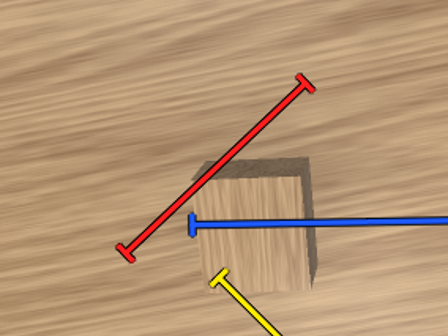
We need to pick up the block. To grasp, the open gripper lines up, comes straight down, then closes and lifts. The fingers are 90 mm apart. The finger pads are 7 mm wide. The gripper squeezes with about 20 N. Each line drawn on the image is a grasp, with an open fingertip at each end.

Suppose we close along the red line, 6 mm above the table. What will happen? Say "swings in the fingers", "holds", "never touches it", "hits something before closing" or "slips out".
slips out
